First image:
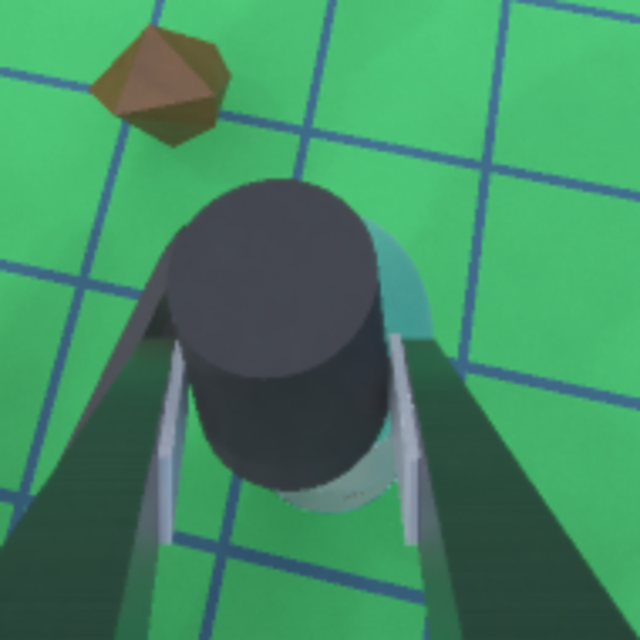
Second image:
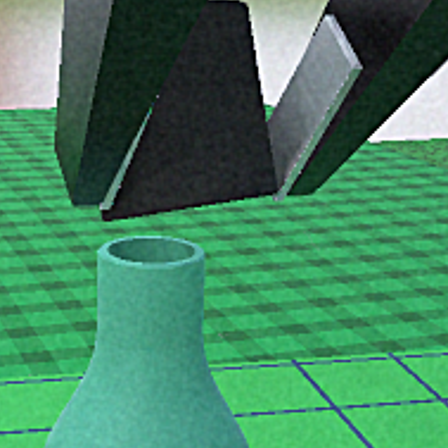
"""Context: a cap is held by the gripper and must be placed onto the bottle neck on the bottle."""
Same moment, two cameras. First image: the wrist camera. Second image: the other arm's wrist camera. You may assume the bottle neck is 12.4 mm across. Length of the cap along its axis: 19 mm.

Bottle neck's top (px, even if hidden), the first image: (313, 261)
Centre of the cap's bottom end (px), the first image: (293, 389)
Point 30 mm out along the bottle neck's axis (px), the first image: (304, 169)
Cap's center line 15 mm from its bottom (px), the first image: (276, 298)
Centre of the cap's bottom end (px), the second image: (190, 208)
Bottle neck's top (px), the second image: (151, 250)
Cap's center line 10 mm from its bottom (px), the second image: (174, 110)
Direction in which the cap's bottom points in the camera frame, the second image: [0.16, 0.99, -0.01]
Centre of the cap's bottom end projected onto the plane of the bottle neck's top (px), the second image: (188, 285)
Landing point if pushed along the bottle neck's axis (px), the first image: (296, 405)
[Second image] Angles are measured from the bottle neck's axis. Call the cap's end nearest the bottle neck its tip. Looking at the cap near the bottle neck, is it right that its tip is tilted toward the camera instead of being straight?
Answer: Yes
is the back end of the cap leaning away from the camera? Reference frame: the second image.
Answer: yes
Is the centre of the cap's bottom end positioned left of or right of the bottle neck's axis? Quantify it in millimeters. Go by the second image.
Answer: Right, 4 mm
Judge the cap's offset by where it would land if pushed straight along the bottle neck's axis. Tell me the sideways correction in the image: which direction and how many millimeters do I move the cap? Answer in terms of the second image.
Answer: Left, 4 mm
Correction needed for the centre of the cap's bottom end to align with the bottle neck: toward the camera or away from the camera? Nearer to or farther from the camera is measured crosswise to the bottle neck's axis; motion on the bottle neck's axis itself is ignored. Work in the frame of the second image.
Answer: Away
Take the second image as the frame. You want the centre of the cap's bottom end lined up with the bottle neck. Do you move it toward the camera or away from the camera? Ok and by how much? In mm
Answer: Away, 13 mm
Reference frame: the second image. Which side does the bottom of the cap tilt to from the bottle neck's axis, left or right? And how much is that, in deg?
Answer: Right, 10.7 degrees
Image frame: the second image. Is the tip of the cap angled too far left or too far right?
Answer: Too far right
